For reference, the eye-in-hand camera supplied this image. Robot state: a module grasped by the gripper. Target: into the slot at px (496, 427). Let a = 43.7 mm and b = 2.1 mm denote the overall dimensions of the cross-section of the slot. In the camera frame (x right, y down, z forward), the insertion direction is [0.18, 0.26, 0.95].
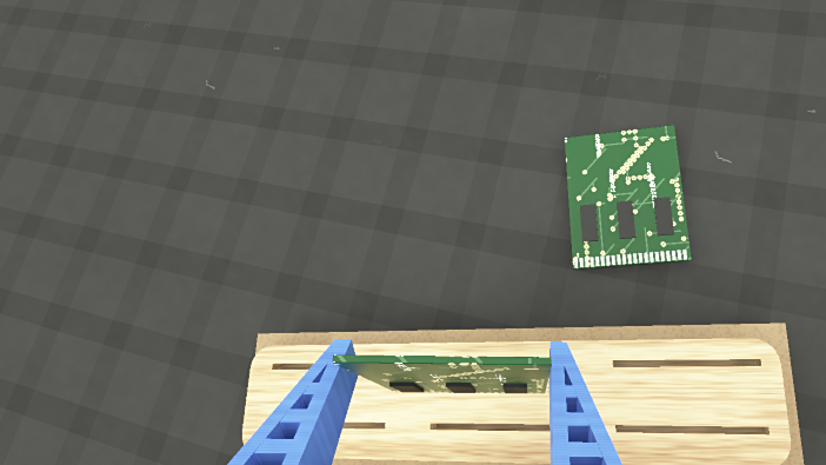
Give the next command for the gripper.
Tilt the module's tail end 5° down in the image and 13° away from the camera, pivoting on its leading end. Shift the module 12.3 mm down in the image. Then guide it straight in.
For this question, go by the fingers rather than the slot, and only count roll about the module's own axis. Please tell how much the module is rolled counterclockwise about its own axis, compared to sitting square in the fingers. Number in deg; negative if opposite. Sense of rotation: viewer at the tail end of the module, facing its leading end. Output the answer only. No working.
0
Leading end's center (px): x=470, y=390
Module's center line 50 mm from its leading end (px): x=444, y=362
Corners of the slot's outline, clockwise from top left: x=430, y=422, x=565, y=424, x=565, y=431, x=429, y=429
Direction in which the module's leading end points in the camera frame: [-0.01, 0.41, 0.91]
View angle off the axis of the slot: 15°
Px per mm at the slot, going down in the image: 3.4
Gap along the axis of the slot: 17.6 mm
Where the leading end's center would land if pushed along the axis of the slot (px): x=486, y=387
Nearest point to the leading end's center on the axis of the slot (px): x=480, y=434
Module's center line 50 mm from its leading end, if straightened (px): x=396, y=402
